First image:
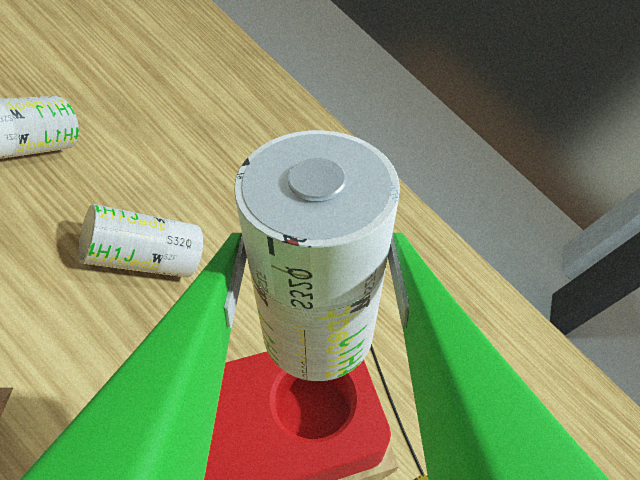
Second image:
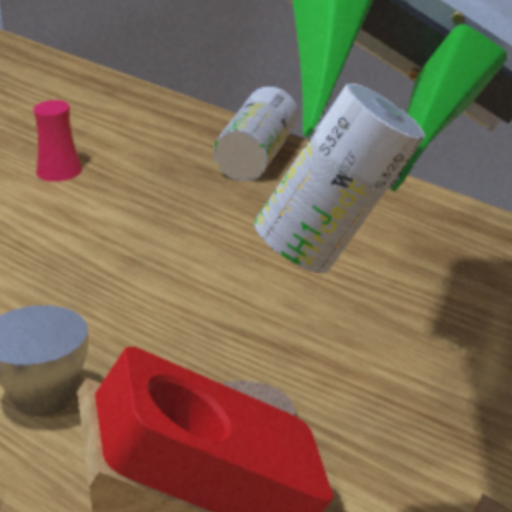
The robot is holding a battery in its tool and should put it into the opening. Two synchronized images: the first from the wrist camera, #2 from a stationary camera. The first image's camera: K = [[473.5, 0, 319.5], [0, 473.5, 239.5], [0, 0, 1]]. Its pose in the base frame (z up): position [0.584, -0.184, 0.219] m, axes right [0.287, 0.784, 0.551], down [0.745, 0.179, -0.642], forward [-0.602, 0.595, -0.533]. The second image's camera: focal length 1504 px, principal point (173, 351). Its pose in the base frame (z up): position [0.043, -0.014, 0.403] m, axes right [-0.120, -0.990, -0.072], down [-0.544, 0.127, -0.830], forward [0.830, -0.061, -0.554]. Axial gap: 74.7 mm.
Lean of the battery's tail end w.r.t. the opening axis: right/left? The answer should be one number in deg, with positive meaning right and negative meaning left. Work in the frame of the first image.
0
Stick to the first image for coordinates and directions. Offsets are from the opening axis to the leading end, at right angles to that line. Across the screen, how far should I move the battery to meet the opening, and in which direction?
2.0 mm to the left
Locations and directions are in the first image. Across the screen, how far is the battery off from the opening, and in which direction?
2.0 mm to the right
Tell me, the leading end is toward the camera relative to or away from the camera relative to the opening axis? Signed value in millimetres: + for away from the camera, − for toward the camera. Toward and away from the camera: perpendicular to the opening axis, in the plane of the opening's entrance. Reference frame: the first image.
-7.2
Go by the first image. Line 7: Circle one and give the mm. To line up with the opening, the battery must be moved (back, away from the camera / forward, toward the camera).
Back, away from the camera, 7.2 mm
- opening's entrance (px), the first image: (313, 397)
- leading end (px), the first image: (317, 328)
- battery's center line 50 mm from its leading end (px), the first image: (317, 217)
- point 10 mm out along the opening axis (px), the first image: (313, 388)
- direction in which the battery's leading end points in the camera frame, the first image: [0.00, 0.63, 0.78]
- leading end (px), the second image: (291, 245)
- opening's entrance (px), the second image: (189, 407)
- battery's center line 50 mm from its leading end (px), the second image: (368, 135)
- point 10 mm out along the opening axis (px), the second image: (203, 387)
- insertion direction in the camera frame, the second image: [-0.51, 0.75, 0.42]
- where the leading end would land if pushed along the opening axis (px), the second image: (187, 395)
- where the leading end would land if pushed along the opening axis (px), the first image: (318, 413)
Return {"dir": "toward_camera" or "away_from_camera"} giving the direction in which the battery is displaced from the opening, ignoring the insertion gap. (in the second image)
{"dir": "away_from_camera"}
